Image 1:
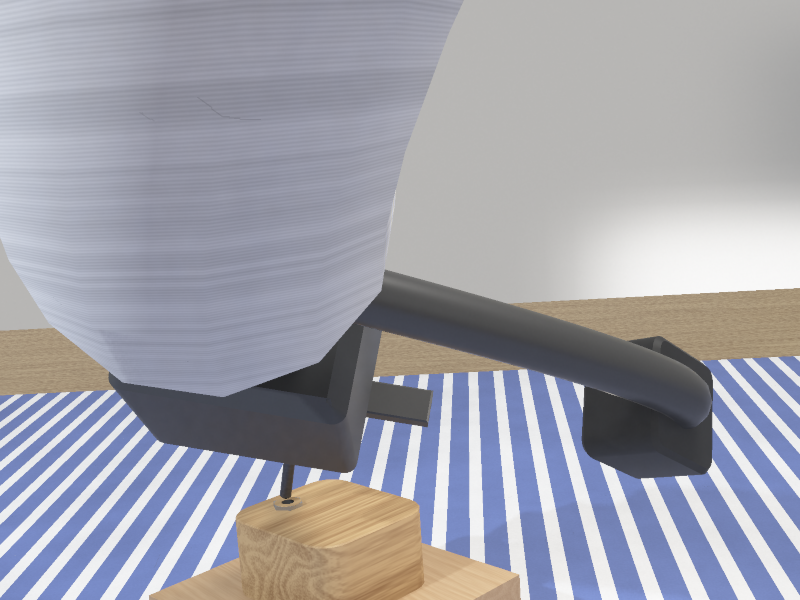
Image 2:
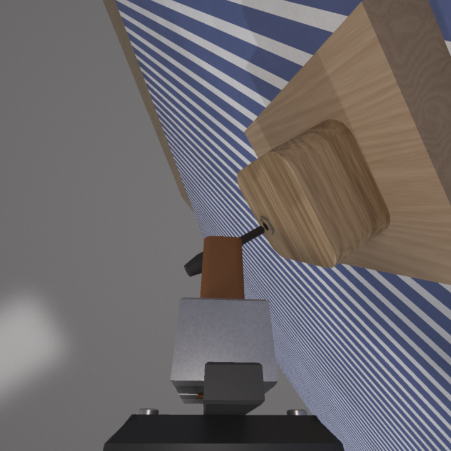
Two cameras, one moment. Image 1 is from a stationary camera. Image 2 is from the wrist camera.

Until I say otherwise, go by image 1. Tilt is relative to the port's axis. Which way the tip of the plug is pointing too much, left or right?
It points too much to the left.
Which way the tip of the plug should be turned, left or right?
It should be turned to the right.
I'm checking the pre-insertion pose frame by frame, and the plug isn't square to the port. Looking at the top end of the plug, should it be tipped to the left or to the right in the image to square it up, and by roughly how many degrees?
To the left, about 11°
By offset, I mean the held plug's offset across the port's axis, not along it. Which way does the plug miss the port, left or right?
left
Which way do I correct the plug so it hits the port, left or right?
right
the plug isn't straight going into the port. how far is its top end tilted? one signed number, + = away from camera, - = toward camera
-5°
